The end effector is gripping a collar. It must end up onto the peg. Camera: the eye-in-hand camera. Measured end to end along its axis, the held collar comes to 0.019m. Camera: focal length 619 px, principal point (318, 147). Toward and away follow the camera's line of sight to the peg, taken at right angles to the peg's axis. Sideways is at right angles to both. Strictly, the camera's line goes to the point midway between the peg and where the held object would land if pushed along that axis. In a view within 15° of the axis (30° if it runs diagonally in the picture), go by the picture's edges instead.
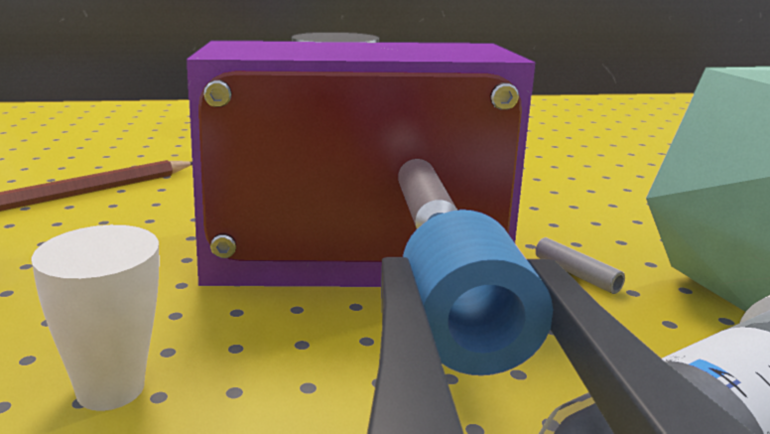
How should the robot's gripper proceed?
It's lined up and straight, so push it straight on.
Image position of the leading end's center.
(457, 261)
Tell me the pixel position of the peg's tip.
(439, 224)
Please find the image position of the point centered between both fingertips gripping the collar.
(465, 270)
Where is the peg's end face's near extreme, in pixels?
(434, 213)
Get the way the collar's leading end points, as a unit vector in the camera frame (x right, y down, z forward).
[-0.02, -0.29, 0.96]
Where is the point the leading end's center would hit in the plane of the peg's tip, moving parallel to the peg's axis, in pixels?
(439, 222)
